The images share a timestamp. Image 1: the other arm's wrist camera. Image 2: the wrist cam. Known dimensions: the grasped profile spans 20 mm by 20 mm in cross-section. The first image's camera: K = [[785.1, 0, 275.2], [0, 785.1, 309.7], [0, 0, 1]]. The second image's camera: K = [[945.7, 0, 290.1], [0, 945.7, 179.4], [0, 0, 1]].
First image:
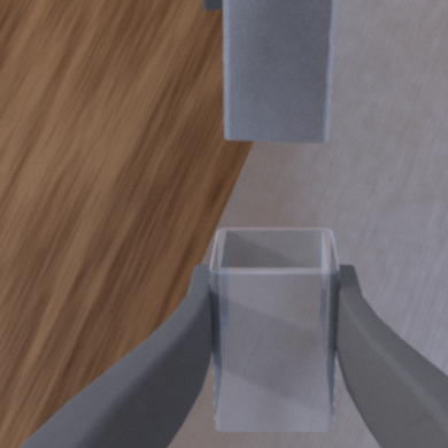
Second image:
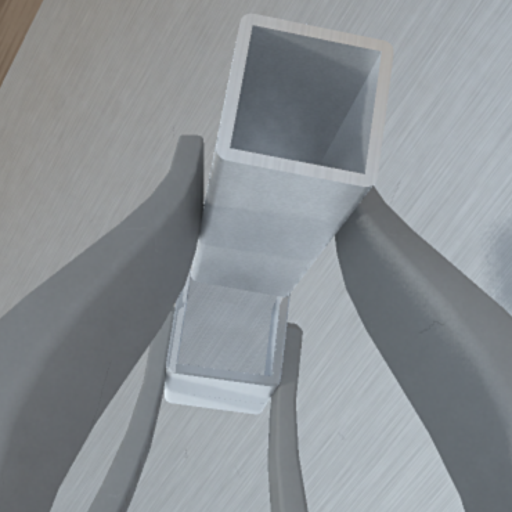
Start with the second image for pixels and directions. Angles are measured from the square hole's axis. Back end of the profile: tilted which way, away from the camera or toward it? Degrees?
Toward the camera, 6°
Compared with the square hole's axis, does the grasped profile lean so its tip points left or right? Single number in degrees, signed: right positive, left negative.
-2
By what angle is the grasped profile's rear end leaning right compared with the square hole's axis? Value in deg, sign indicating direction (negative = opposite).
2
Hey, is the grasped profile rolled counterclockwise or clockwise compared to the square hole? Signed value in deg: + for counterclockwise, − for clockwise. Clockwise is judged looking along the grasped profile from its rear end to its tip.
-2
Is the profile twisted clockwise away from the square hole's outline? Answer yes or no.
Yes
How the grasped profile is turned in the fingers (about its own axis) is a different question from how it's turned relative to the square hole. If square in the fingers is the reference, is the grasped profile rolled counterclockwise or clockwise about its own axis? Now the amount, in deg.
Clockwise, 8°
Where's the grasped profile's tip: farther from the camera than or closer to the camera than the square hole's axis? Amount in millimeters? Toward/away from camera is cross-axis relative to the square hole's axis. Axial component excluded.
Farther, 11 mm
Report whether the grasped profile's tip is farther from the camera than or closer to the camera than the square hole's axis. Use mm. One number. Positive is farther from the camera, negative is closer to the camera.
11
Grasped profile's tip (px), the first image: (277, 124)
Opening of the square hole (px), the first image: (274, 247)
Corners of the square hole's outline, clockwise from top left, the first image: (226, 230), (322, 230), (328, 267), (220, 267)
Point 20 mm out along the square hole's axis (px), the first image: (274, 149)
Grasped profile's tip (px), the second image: (248, 240)
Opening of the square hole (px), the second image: (230, 323)
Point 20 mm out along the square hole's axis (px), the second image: (237, 297)
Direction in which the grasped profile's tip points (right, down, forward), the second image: [-0.14, 0.30, 0.95]
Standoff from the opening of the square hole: 22 mm
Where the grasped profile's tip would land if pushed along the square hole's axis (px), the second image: (239, 273)
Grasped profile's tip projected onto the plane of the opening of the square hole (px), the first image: (276, 228)
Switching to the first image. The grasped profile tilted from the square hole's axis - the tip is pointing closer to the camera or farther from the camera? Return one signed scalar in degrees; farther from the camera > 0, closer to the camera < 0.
6
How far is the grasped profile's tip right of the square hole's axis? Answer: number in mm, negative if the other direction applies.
0
